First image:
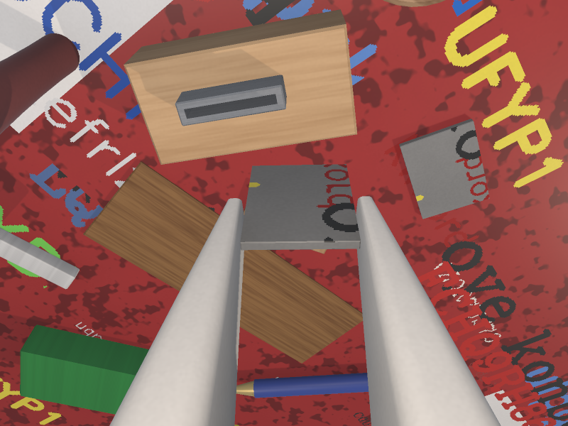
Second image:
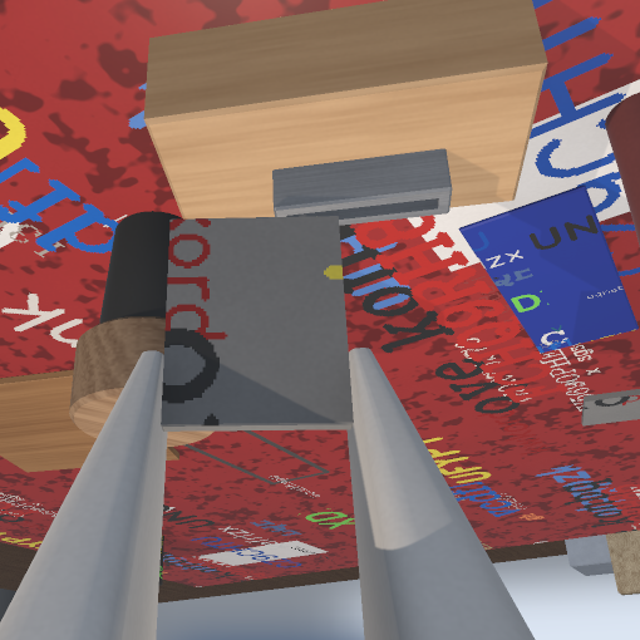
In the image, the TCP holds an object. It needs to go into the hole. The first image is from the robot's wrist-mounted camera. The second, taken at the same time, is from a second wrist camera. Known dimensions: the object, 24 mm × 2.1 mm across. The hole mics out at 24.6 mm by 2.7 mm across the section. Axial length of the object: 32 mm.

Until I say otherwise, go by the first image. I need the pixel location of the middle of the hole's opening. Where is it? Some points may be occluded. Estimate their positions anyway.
(230, 106)
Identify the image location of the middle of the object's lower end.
(299, 168)
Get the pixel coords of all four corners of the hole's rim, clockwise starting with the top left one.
(183, 109), (275, 93), (277, 103), (186, 118)
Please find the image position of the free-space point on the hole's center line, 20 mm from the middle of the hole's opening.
(220, 139)
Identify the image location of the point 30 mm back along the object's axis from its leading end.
(300, 239)
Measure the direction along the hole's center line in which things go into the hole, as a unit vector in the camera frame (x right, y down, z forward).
[0.02, -0.57, 0.82]
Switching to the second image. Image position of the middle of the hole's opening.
(361, 212)
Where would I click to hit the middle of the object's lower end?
(254, 221)
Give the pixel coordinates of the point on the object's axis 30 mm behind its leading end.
(256, 413)
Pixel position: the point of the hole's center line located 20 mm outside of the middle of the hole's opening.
(371, 317)
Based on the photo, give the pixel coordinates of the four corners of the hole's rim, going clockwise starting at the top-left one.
(286, 215), (439, 198), (438, 208), (288, 225)
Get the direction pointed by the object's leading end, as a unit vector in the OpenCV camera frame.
[0.00, -0.90, 0.43]
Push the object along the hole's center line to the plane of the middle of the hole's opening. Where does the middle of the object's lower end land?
(253, 162)
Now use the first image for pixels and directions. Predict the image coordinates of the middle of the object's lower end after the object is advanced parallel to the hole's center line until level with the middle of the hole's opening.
(298, 148)
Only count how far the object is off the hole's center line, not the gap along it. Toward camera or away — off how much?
9.4 mm away from the camera.
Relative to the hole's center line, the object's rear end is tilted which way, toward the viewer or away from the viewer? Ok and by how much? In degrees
0°
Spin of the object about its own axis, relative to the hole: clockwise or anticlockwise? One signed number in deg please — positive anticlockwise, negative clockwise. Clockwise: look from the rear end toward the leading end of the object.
-9
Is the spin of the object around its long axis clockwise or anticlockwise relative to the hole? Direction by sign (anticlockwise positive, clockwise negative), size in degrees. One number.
-9
